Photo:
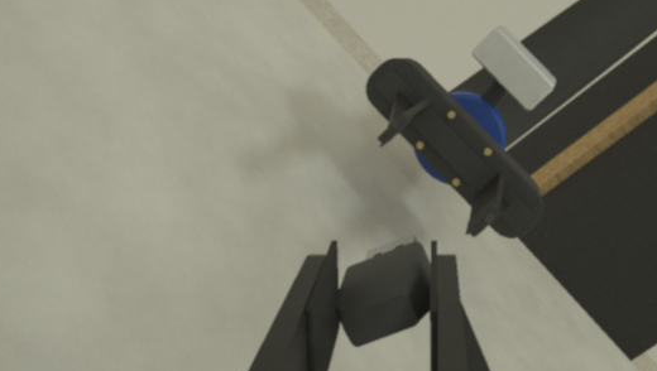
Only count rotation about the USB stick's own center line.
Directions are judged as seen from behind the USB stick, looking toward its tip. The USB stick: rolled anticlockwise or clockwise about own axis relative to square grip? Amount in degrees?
22° anticlockwise
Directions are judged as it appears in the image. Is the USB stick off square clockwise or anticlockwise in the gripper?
Anticlockwise
